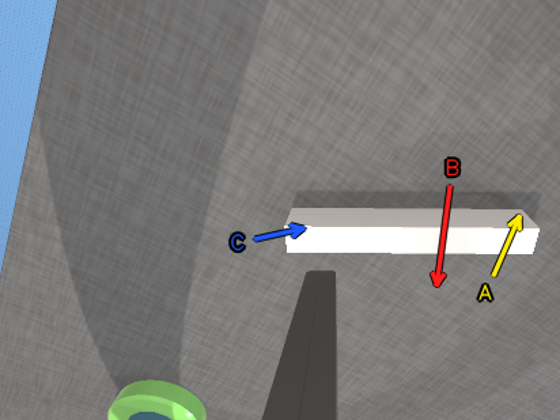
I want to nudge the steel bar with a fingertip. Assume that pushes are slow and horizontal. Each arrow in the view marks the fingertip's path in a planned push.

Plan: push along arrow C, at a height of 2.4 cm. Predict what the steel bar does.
It slides along with almost no turn.
